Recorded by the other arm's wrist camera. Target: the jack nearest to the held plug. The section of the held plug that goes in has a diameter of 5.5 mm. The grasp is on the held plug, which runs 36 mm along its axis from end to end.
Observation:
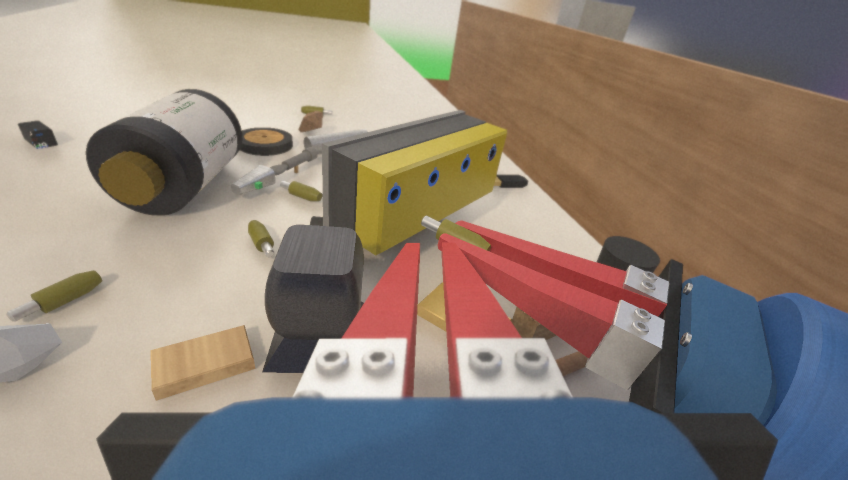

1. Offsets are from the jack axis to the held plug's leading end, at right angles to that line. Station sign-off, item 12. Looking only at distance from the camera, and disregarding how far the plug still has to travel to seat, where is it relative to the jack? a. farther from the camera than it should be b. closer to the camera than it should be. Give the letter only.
a
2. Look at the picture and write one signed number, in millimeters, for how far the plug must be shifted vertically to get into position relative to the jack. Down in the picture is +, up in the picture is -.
-4.6 mm
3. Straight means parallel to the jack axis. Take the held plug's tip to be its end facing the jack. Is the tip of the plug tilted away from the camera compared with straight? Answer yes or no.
no
